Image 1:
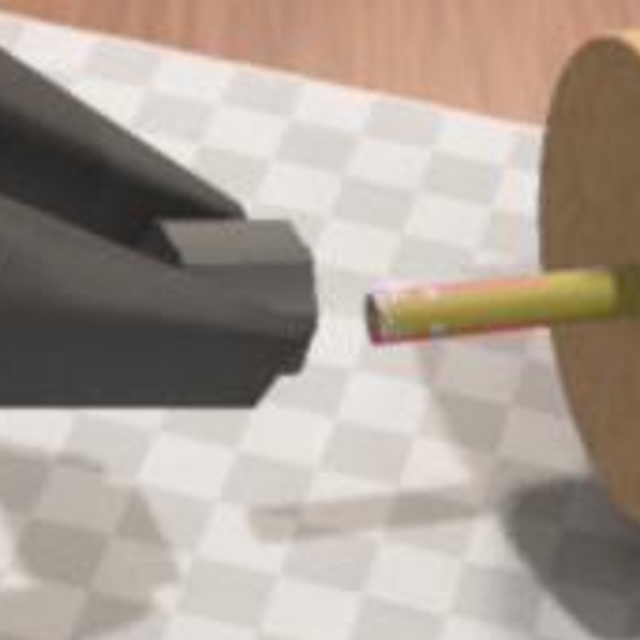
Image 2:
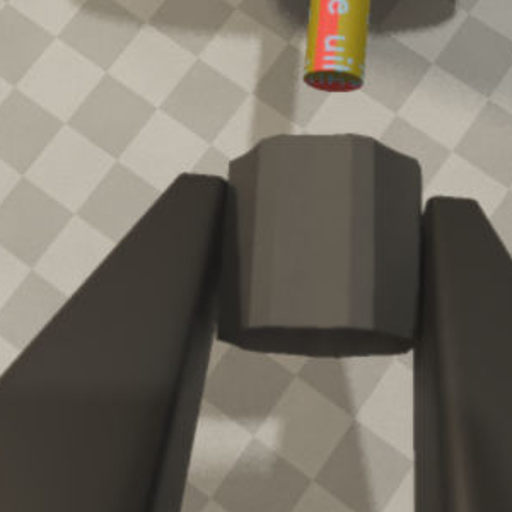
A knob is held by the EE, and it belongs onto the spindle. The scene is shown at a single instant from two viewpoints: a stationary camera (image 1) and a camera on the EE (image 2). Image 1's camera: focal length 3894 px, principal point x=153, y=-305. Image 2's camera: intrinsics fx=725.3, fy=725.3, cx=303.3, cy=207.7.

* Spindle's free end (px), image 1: x=372, y=319
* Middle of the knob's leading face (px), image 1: x=288, y=297
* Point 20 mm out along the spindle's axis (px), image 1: x=240, y=333
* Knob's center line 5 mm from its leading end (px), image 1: x=256, y=298
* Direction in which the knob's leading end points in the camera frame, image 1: [0.93, 0.03, 0.37]
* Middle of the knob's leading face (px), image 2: x=324, y=171
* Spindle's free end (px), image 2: x=333, y=81
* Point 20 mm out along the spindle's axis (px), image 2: x=319, y=234
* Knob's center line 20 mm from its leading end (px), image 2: x=319, y=342
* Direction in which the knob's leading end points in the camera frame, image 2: [0.04, -0.94, 0.33]
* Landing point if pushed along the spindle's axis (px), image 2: x=334, y=64
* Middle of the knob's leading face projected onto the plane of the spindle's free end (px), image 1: x=376, y=288

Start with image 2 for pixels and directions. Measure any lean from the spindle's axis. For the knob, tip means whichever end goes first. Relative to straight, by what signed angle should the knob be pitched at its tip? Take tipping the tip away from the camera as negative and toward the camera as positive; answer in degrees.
+8°

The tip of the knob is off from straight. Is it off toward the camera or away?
away

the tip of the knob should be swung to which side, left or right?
right

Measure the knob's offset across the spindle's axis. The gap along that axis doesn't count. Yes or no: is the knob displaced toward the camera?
Yes

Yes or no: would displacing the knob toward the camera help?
No
